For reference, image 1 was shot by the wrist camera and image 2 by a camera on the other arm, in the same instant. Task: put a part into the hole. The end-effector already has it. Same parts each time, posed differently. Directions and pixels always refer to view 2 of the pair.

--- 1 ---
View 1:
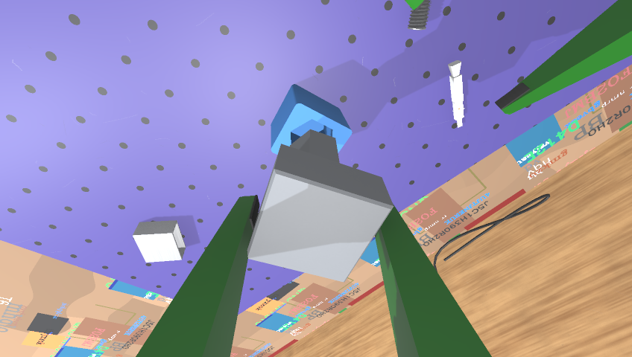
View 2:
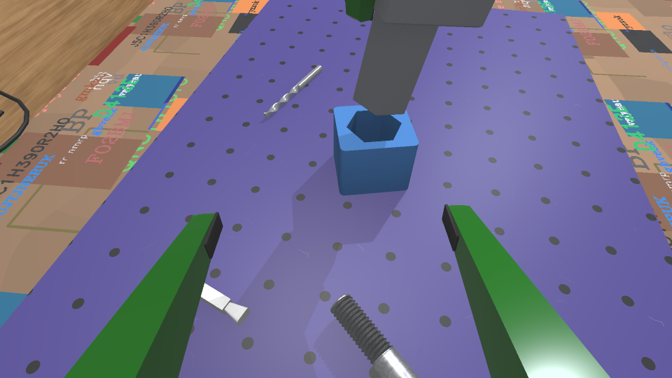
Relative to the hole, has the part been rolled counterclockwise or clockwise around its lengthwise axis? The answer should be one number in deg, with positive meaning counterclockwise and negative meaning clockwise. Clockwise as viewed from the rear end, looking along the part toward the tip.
10.5
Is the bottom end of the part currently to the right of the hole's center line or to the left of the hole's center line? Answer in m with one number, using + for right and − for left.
0.0017
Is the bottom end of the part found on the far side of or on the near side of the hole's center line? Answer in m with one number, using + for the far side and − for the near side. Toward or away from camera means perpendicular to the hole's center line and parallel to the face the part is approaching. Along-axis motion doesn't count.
-0.0012
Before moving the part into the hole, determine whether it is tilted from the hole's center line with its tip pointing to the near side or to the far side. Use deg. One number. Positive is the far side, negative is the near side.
-1.8

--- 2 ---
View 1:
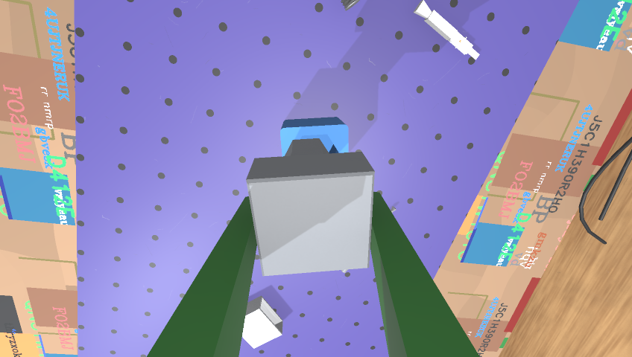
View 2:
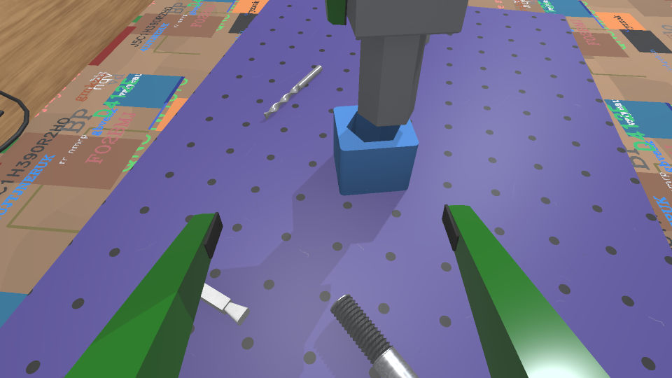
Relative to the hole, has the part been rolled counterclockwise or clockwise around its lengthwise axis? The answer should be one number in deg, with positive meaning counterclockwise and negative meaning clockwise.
0.0
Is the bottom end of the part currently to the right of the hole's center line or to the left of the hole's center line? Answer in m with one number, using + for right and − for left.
0.0056
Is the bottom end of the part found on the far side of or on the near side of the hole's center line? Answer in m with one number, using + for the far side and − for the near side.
0.0013
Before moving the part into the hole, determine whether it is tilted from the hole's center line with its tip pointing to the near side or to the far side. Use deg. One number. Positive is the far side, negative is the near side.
-5.0

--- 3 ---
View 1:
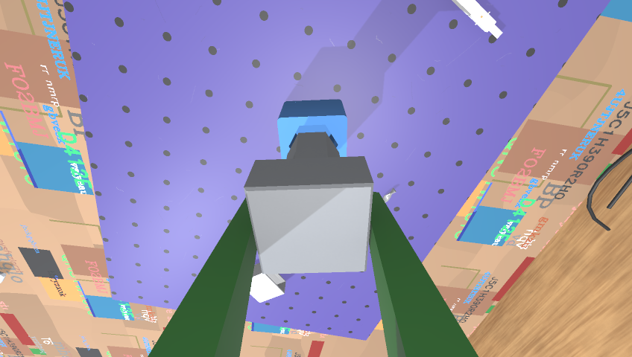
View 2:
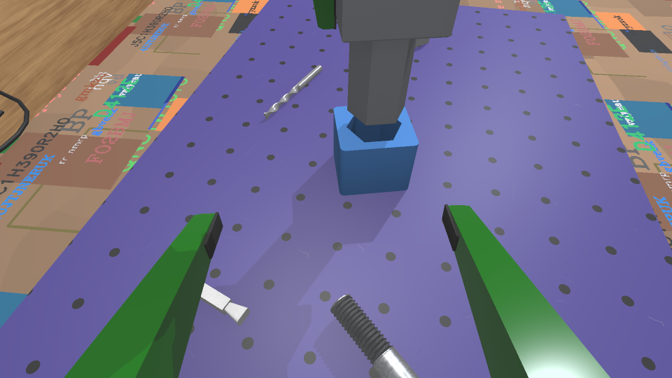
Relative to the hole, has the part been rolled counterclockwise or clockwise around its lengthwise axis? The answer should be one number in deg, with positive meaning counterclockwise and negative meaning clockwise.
0.0
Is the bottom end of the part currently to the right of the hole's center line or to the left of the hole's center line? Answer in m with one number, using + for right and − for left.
0.0000
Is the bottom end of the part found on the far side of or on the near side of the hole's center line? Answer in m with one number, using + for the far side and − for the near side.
0.0000
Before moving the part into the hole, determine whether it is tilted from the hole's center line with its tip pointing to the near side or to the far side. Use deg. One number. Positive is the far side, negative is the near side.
0.0

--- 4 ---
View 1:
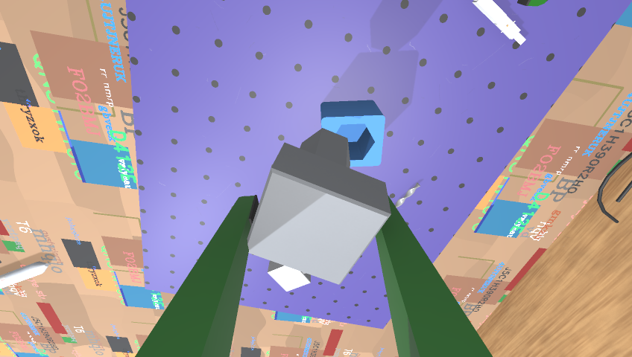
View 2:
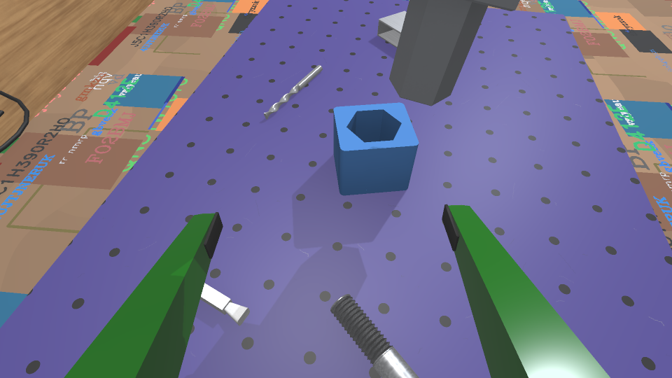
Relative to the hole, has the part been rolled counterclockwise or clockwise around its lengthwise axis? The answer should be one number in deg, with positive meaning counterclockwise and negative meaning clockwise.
-23.3
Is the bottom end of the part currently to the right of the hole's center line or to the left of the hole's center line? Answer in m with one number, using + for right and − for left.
0.0205
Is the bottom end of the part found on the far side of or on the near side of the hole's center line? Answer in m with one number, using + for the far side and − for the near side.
-0.0008
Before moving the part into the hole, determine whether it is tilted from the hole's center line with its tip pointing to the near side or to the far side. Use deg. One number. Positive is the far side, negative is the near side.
-2.5

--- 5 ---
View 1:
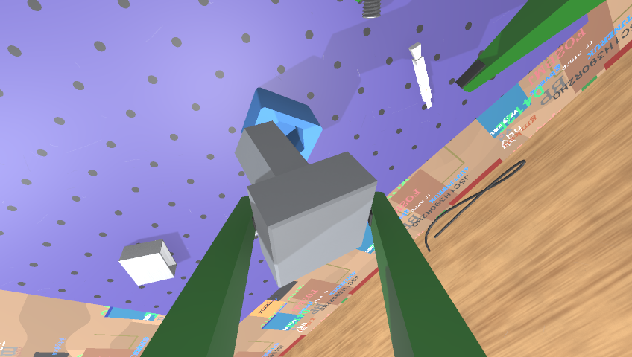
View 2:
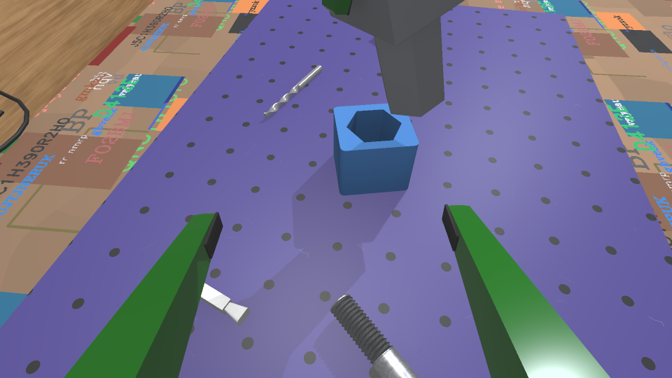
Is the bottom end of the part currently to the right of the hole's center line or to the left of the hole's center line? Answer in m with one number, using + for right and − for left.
0.0193
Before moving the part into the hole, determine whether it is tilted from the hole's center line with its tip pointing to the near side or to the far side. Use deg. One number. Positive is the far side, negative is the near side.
5.7

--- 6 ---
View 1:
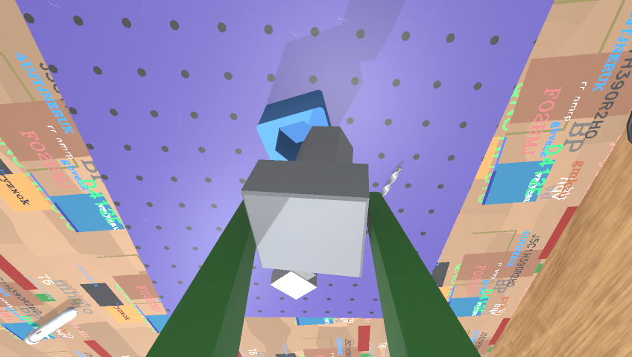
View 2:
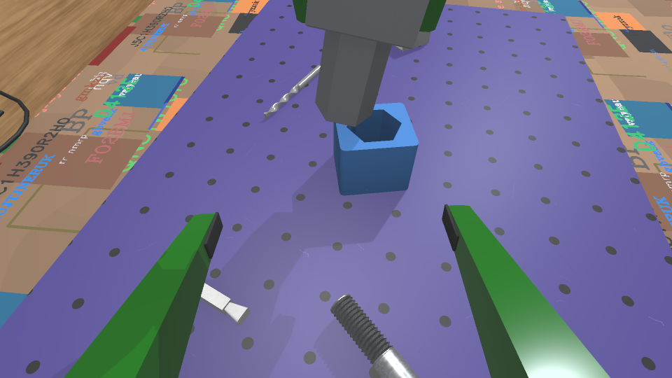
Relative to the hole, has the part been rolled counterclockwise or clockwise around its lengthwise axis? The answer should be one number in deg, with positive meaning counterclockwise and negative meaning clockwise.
-13.8
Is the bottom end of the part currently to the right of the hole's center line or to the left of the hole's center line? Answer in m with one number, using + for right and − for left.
-0.0177
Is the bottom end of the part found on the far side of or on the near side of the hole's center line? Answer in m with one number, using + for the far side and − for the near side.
-0.0018
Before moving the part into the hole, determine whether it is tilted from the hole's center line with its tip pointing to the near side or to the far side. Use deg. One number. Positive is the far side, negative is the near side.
-2.3
